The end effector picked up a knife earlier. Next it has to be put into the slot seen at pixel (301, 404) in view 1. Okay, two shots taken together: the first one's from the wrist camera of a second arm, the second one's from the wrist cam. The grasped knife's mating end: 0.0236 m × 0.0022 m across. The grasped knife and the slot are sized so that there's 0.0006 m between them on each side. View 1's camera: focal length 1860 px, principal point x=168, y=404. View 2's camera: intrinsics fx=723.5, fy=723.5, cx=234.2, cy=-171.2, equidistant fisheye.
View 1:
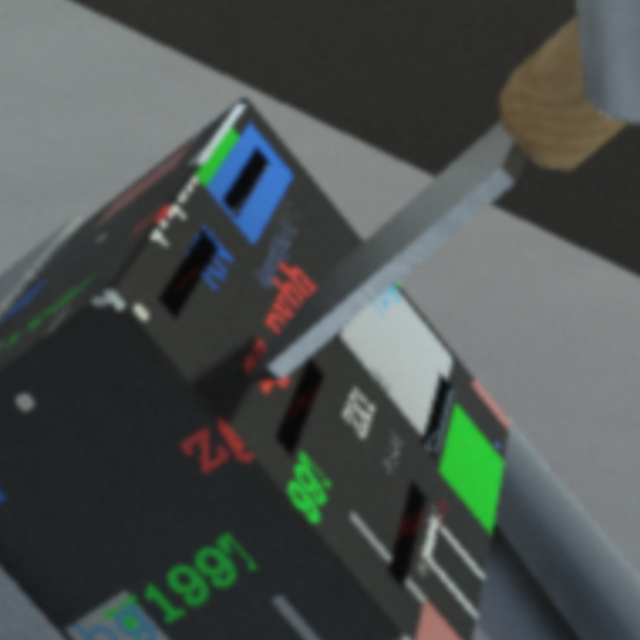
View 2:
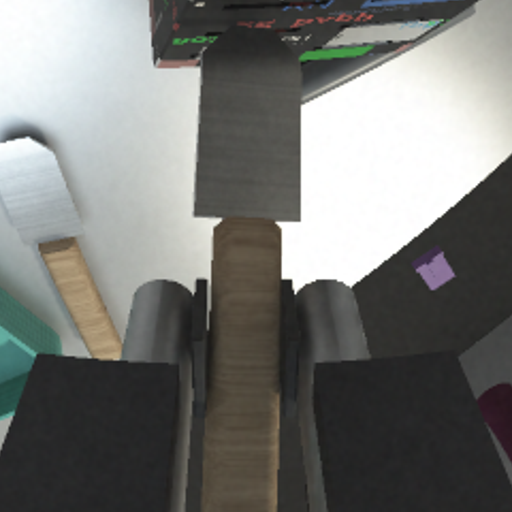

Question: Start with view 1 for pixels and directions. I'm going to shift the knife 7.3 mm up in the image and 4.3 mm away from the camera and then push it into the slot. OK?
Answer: Not yet. That move goes the wrong way. Swing the knife's tail end 5 degrees down in the image and 11 degrees away from the camera, pivoting on its tip. Move the knife 7.3 mm down in the image and 4.3 mm away from the camera. Then push it straight in.
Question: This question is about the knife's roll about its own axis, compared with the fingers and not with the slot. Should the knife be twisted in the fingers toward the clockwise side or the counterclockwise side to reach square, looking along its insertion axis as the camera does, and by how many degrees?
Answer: the counterclockwise side, 12 degrees
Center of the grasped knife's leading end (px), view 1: x=263, y=360
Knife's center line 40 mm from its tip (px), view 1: x=487, y=167
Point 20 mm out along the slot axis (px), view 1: x=426, y=320
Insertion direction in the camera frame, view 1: [-0.73, 0.51, 0.45]
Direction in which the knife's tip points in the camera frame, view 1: [-0.59, 0.53, 0.61]
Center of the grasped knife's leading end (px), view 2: x=252, y=27
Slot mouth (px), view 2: x=253, y=32
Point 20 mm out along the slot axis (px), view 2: x=263, y=109
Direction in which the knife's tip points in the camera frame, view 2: [0.03, -0.76, 0.65]
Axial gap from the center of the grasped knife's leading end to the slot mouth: 1.1 mm
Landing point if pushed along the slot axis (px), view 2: x=251, y=23
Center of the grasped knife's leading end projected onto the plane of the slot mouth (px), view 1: x=257, y=364
